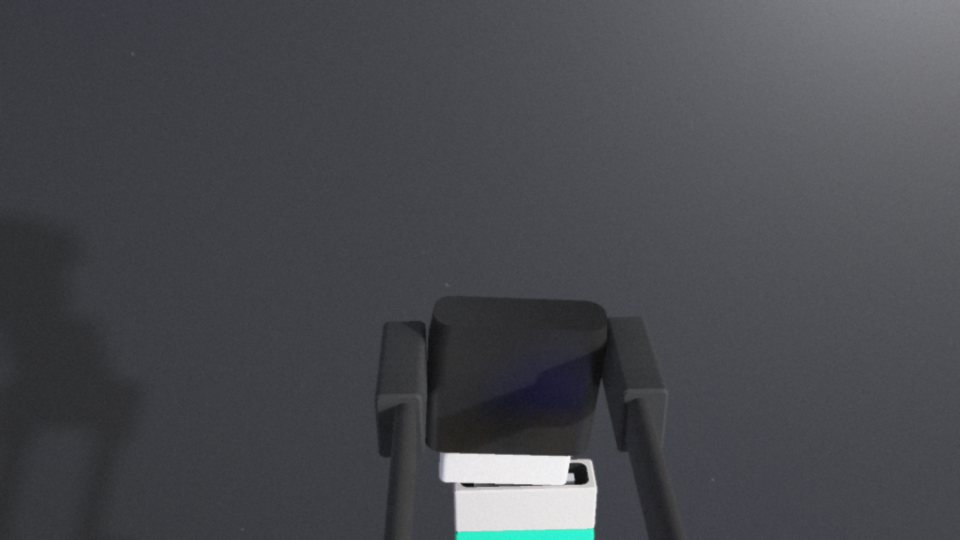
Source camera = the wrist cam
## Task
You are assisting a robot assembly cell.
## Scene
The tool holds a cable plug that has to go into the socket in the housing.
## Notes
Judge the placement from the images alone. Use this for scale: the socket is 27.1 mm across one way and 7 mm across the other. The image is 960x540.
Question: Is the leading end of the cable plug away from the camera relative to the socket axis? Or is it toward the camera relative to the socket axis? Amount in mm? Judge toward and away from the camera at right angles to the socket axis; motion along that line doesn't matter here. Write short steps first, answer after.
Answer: Tip at (502, 472), socket at (524, 474)
Gap along the axis ≈ 1.4 mm
Pushed straight in, it lands at (502, 477)
Its miss has a component of 2.9 px toward the camera
Scale that way ≈ 3.21 px/mm
Offset = 2.9 / 3.21 = 0.9 mm
=> toward, 0.9 mm

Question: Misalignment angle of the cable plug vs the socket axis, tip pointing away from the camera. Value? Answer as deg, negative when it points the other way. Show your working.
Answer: If it were straight, the cable plug would be seen about 49° from end-on
It's seen about 42° from end-on
Its rear end leans 49 - 42 = 7° toward the camera, so its tip points away from the camera
=> +7

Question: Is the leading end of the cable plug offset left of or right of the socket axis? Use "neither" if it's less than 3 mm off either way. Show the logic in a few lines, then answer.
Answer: Tip at (502, 472), socket at (524, 474)
Gap along the axis ≈ 1.4 mm
Pushed straight in, it lands at (502, 477)
Its miss has a component of 21.4 px left
Scale that way ≈ 4.73 px/mm
Offset = 21.4 / 4.73 = 4.5 mm
=> left

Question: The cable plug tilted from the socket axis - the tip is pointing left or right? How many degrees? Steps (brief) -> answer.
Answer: Tip at (502, 472)
30 mm back along its center line: (514, 367)
If it were straight, that would be at (502, 354)
The difference has a component of 11.8 px right
At about 5.17 px/mm, that's 11.8 / 5.17 = 2.3 mm
Its rear end leans asin(2.3 / 30) = 4° that way, so its tip points left
=> left, 4 degrees

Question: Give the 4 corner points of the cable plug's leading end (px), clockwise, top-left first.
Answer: (439, 459), (563, 462), (566, 485), (439, 482)

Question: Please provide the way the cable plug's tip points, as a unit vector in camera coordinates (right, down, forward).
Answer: [-0.06, 0.80, 0.60]

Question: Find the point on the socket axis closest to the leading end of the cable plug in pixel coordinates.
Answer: (524, 469)
